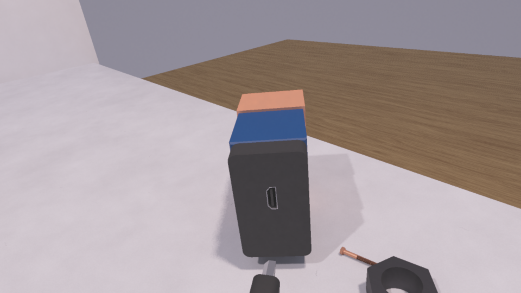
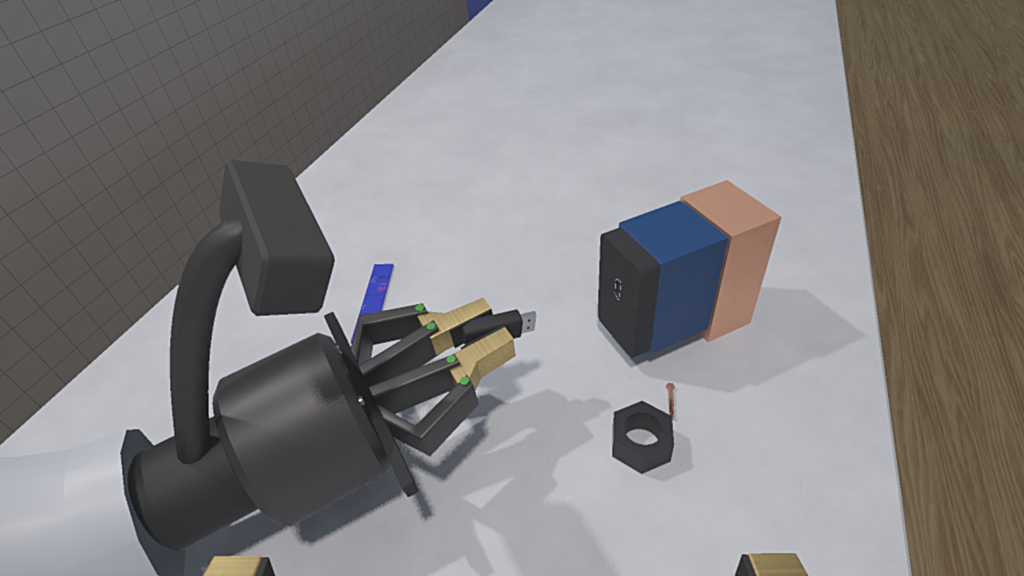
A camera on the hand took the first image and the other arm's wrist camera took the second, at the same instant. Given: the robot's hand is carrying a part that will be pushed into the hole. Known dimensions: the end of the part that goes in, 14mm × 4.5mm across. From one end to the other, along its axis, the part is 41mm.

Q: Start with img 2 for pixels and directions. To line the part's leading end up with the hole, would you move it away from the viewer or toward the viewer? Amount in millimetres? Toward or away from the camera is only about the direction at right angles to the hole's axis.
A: Away, 3.6 mm
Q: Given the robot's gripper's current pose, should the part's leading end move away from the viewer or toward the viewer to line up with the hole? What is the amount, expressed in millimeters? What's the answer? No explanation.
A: Away, 3.6 mm
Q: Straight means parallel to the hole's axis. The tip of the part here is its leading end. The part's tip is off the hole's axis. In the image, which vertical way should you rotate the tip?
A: Up
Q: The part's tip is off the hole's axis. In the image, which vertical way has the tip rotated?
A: Down
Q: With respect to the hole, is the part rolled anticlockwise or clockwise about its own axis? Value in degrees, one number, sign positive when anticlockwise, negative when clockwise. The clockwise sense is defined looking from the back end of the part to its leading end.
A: -6
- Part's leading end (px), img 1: (269, 273)
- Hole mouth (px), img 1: (271, 198)
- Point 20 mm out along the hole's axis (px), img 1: (270, 222)
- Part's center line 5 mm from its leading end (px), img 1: (267, 283)
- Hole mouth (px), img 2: (617, 288)
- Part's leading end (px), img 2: (534, 319)
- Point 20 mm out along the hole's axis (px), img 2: (588, 300)
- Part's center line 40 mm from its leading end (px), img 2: (465, 335)
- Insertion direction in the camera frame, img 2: [0.90, -0.34, 0.27]
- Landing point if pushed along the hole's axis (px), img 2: (619, 285)
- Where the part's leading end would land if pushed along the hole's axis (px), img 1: (273, 192)
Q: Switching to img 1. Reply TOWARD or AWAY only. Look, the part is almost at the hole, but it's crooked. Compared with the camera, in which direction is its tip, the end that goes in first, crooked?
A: AWAY
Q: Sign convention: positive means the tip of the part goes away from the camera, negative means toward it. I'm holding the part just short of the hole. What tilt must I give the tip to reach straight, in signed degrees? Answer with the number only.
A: -5
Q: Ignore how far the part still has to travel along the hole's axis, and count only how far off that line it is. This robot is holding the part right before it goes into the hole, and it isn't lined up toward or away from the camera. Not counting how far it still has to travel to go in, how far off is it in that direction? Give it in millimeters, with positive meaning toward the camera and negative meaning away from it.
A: +3.7 mm
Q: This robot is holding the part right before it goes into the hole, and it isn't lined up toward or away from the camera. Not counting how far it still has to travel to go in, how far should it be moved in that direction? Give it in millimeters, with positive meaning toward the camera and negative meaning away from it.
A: -3.7 mm
